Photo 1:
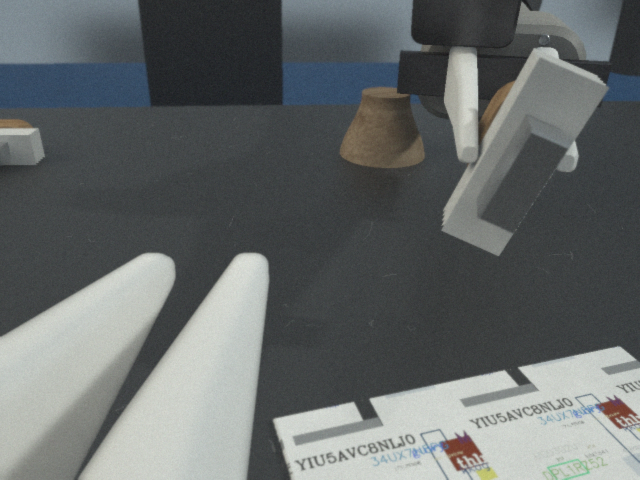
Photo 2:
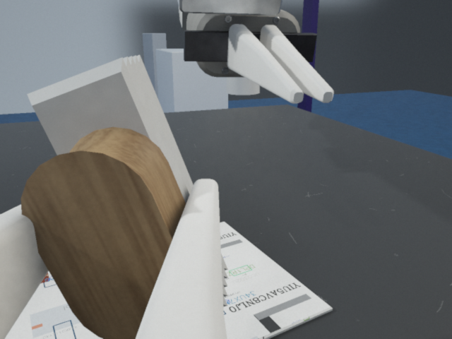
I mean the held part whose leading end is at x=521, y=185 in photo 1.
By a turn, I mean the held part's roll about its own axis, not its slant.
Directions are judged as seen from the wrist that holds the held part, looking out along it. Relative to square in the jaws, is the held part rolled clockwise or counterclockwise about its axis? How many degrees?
counterclockwise, 19.7°
